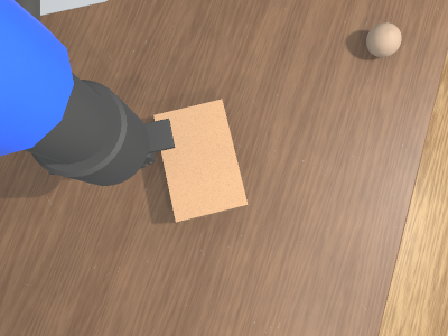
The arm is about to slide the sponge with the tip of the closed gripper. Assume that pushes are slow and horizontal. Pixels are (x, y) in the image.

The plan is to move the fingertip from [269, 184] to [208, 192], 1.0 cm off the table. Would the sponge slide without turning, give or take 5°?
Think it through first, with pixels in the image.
In the image, it goes mostly left.
The center of mass is at [201, 161].
The push's line passes below the center of mass.
Pushing left, below the center of mass, turns it clockwise.
Answer: No
